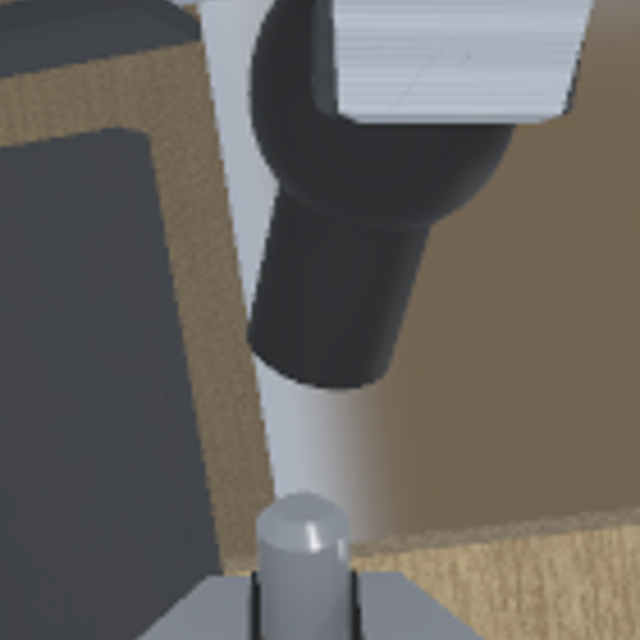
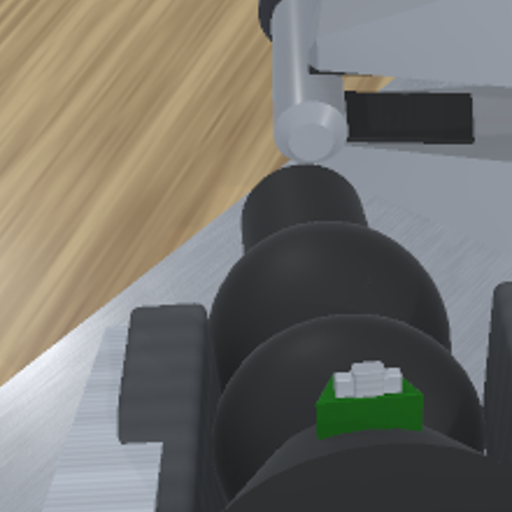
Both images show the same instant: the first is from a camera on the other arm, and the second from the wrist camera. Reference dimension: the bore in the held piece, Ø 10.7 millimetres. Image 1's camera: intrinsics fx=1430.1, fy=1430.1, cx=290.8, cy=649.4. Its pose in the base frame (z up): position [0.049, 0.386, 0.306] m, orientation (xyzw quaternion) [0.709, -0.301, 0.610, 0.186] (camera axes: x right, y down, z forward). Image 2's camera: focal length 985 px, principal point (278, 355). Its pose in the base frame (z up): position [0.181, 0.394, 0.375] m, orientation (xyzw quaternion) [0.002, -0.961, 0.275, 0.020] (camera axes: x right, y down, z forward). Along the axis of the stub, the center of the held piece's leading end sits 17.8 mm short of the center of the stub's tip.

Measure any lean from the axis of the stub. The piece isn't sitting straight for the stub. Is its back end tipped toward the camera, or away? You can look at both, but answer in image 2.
Toward
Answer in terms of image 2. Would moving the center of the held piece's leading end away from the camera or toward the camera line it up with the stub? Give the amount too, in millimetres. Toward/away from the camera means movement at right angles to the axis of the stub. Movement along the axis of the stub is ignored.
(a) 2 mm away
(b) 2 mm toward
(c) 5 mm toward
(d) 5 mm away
a
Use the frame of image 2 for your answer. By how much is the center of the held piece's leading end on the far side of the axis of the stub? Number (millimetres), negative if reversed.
-2
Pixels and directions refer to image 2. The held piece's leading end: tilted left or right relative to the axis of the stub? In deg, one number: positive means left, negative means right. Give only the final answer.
4
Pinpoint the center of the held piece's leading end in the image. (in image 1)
(318, 348)
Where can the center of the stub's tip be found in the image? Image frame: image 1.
(302, 507)
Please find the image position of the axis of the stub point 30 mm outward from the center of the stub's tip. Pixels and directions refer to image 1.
(295, 237)
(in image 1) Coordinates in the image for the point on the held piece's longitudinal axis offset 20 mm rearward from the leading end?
(367, 157)
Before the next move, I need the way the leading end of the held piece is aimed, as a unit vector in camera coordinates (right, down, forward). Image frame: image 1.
[-0.20, 0.69, 0.69]
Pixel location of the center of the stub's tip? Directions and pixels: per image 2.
(311, 142)
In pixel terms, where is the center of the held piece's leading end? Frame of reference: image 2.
(302, 220)
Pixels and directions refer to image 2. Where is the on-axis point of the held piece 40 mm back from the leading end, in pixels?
(346, 436)
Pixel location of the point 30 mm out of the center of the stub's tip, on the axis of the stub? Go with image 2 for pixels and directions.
(321, 305)
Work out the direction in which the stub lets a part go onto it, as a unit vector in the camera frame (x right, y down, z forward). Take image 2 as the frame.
[-0.01, -0.74, 0.67]
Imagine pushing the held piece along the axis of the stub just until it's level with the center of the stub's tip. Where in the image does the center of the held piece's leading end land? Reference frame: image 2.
(297, 130)
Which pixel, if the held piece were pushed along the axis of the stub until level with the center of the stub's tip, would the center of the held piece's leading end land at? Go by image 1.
(320, 498)
